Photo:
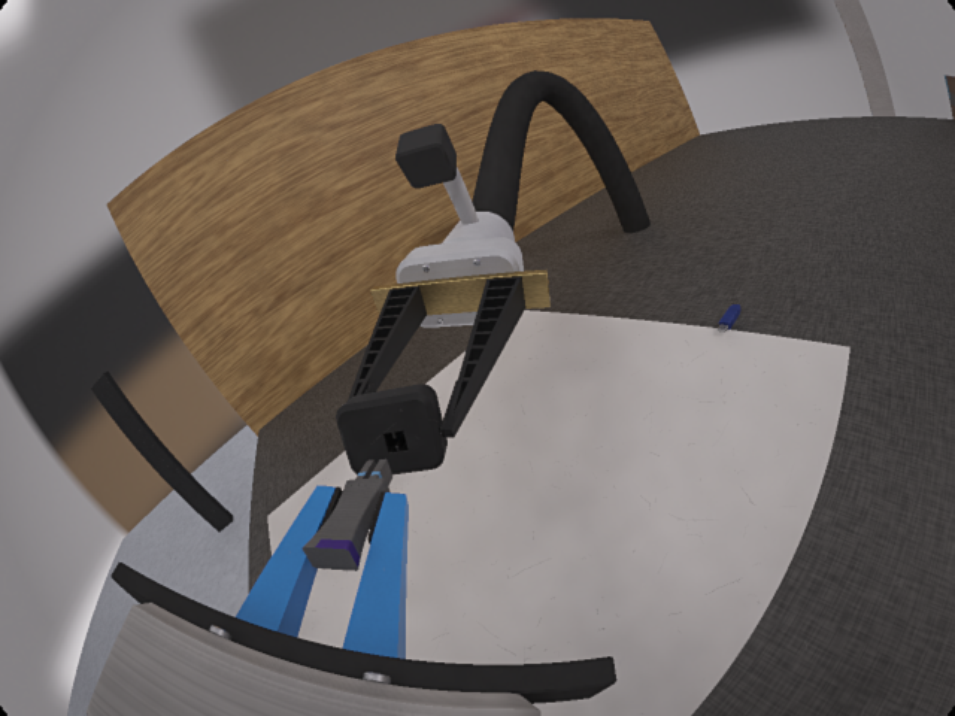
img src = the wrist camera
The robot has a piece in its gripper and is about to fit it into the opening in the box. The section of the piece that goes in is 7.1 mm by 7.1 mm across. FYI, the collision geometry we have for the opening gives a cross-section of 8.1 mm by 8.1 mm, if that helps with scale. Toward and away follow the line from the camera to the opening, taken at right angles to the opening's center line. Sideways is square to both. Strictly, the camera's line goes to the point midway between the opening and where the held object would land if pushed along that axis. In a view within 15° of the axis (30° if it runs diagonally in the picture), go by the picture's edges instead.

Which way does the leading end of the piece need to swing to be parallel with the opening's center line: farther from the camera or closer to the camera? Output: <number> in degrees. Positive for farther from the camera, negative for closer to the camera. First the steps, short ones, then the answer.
Leading end at [380, 468]
30 mm back along its center line: [346, 528]
If it were straight, that would be at [351, 518]
The difference has a component of 11.0 px farther from the camera
At about 2.82 px/mm, that's 11.0 / 2.82 = 3.9 mm
Its back end leans asin(3.9 / 30) = 7° that way, so its leading end points closer to the camera
So: 7

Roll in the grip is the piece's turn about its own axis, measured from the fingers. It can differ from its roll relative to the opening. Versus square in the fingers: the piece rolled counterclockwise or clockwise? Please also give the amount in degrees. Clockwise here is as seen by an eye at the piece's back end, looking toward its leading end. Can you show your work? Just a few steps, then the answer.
Across its leading end, its midline runs from [370, 469] to [390, 467]
Square in the fingers, that would run from [370, 467] to [390, 469]
So it's rolled about 12° counterclockwise
So: Counterclockwise, 12 degrees
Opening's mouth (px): [395, 442]
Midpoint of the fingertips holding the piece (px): [362, 495]
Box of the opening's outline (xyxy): [383, 431, 407, 452]
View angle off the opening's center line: 26 degrees
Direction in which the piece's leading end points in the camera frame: [0.08, -0.27, 0.96]
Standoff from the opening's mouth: 23.0 mm
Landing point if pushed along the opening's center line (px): [395, 442]
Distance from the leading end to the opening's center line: 0.0 mm
